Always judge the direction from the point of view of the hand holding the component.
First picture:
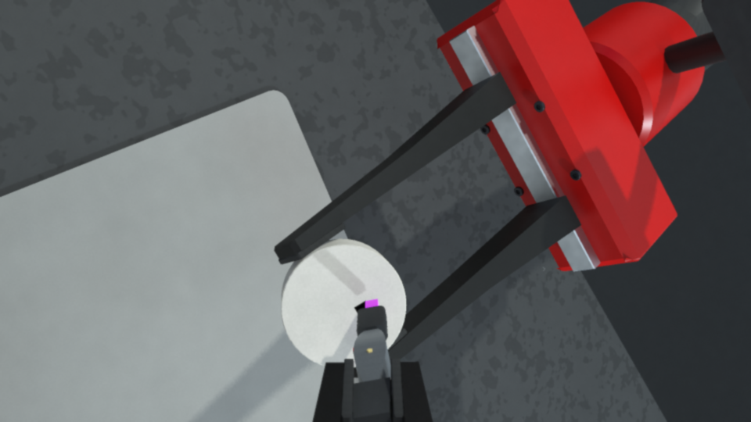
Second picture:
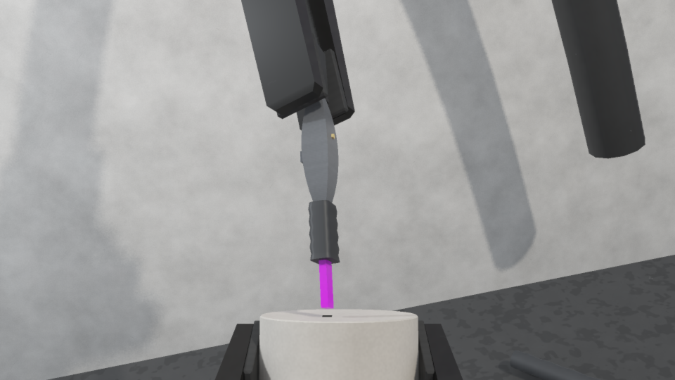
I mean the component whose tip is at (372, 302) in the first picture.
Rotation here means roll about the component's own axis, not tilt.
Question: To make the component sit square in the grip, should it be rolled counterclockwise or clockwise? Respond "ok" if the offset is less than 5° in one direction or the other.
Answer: Clockwise
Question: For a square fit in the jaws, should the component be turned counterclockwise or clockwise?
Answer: Clockwise
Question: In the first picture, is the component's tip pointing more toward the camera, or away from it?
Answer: Away
